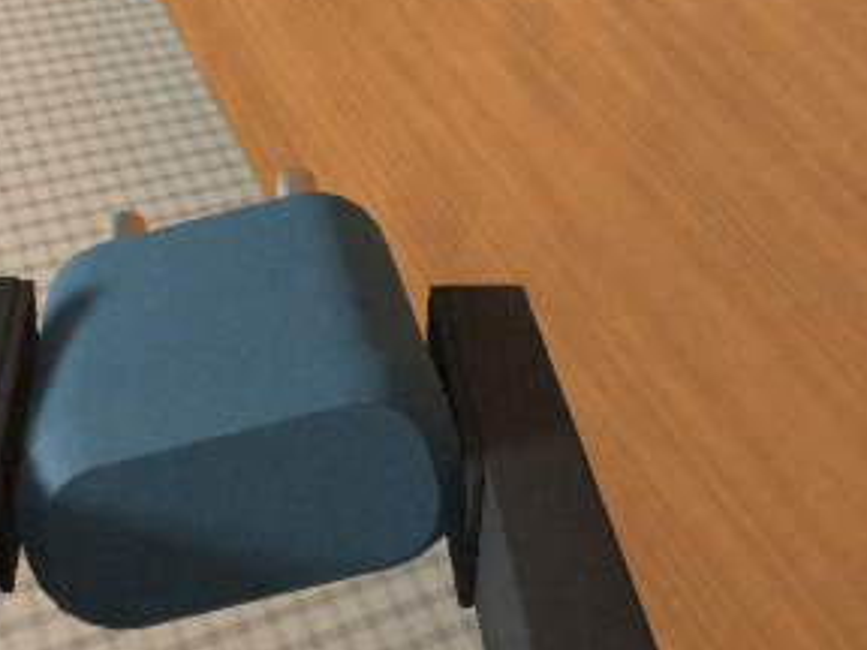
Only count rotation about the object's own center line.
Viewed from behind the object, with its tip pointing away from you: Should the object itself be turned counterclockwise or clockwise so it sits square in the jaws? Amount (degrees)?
Clockwise, 14 deg

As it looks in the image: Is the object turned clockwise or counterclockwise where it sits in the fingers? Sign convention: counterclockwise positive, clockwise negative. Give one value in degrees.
14

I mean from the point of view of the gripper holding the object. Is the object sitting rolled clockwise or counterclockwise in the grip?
Counterclockwise

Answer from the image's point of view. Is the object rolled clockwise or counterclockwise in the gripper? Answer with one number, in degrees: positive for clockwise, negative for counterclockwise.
-14
